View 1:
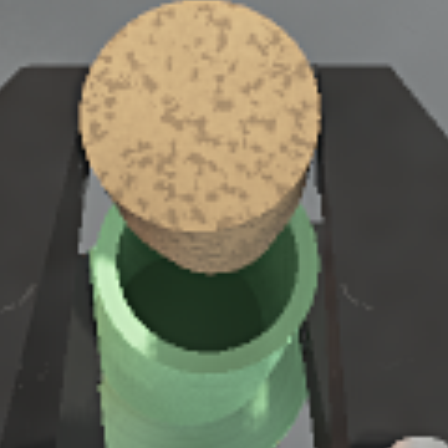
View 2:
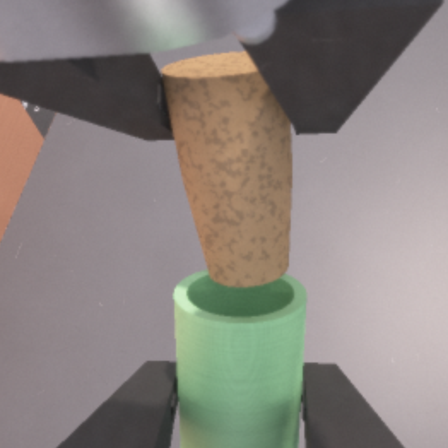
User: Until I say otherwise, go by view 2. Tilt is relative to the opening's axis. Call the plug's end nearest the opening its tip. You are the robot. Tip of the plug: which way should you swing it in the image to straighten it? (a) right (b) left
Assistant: b
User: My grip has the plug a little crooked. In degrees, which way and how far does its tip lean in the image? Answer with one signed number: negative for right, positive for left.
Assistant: -7°
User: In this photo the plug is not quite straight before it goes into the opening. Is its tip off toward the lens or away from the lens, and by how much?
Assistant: Away from the lens, 3°
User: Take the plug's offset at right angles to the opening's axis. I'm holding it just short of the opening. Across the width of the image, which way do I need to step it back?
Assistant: To the left.
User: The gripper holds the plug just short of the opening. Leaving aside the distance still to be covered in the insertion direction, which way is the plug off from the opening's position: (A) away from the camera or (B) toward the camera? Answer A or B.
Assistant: A
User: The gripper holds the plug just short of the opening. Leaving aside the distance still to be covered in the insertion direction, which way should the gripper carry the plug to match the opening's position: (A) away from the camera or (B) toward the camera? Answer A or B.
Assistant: B
